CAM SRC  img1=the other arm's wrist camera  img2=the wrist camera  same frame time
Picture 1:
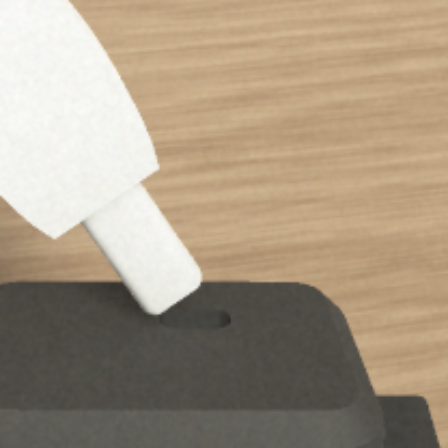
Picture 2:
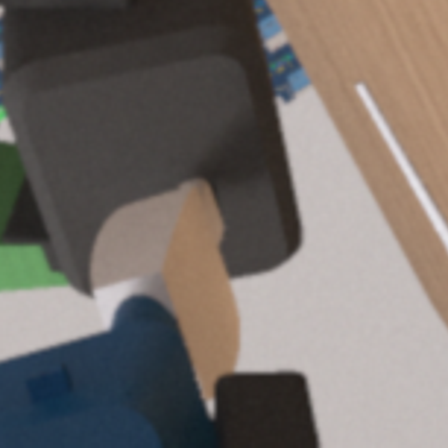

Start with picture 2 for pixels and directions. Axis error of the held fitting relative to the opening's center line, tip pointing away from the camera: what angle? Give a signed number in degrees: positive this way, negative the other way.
+31.6

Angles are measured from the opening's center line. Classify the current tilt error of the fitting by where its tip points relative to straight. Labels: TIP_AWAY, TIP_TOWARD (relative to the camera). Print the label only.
TIP_AWAY

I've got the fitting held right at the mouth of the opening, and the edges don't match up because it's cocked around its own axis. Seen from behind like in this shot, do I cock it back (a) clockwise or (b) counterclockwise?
a

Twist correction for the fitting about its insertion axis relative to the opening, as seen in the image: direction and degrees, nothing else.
clockwise 9.0°
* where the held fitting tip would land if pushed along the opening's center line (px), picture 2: (199, 190)
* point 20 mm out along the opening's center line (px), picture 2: (222, 363)
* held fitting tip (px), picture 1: (174, 293)
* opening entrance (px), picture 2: (201, 202)

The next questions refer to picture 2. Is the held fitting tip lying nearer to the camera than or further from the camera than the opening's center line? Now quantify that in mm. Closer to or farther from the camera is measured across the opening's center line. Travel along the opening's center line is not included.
nearer, 1.9 mm

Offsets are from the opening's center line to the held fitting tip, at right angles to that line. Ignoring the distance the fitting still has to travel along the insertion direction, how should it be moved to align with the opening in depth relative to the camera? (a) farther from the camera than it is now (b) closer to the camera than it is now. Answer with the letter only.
a

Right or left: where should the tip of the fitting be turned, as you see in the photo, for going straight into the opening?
left

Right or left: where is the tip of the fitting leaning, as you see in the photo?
right
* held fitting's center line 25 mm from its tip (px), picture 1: (29, 86)
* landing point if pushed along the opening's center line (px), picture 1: (174, 317)
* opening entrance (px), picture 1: (194, 318)
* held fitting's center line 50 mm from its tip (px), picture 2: (118, 425)
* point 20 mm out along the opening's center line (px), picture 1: (195, 114)
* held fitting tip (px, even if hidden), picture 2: (201, 208)

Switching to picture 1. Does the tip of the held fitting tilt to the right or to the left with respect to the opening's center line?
right
